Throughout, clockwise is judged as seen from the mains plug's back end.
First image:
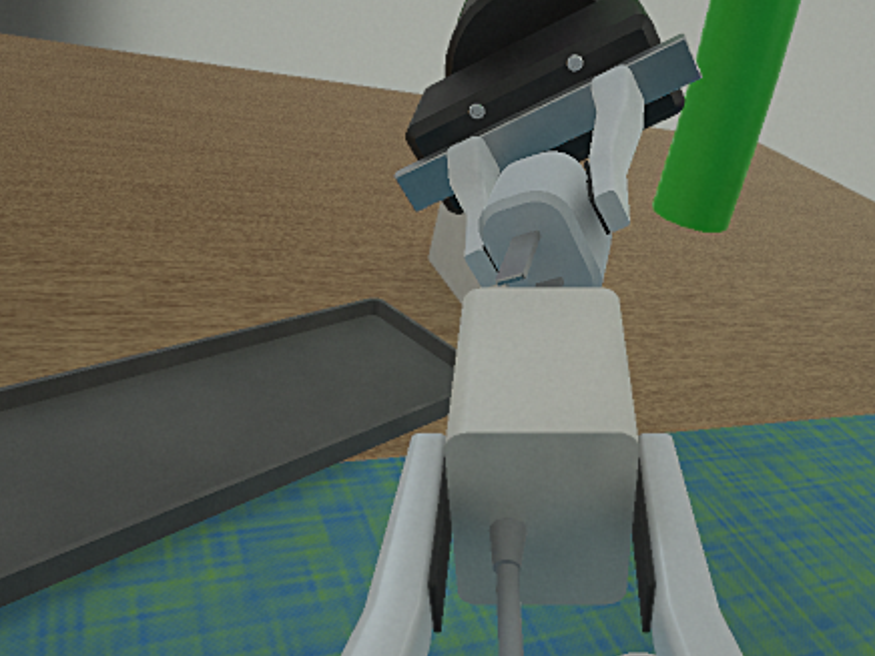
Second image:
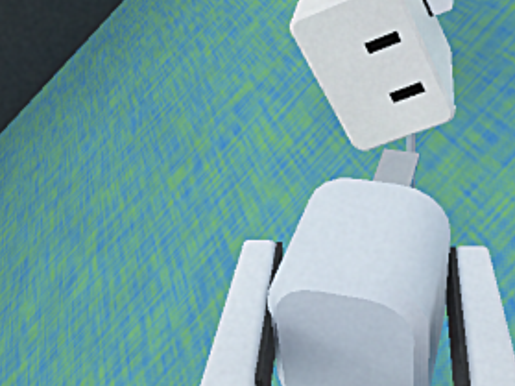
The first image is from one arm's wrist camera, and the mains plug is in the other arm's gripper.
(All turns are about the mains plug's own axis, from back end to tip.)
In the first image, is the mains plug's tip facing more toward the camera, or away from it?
Toward
